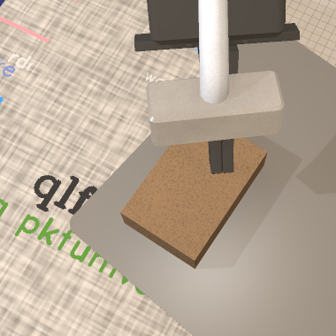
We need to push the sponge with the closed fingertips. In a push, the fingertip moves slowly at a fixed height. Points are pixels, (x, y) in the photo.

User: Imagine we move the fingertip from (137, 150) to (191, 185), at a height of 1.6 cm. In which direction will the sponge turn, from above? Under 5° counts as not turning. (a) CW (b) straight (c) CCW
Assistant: b
